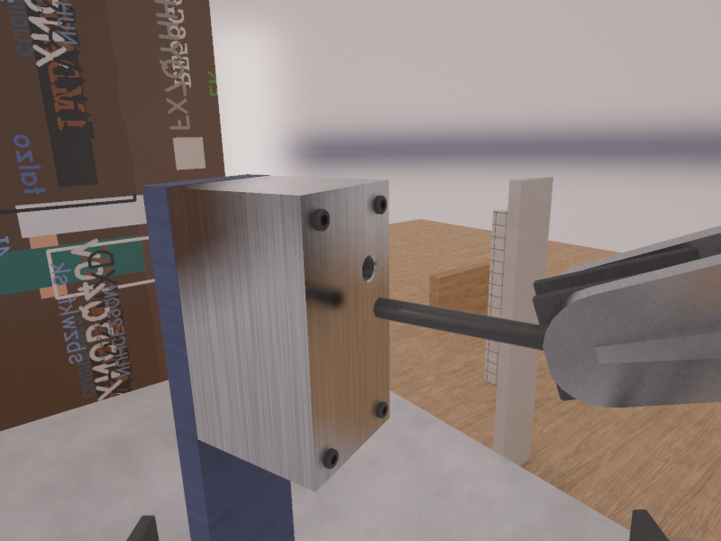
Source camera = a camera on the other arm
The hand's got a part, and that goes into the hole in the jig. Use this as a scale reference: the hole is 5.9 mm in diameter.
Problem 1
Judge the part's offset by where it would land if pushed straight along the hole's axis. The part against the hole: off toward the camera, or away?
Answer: toward the camera
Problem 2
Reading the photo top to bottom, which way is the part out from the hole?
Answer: Toward the bottom
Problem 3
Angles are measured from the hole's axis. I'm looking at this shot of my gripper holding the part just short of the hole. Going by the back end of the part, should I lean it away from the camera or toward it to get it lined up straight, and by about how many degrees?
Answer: Toward the camera, 3°
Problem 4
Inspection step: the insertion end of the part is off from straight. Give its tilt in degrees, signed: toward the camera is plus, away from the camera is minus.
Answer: 3°
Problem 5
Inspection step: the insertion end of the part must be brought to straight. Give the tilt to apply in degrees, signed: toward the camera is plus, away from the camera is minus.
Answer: -3°
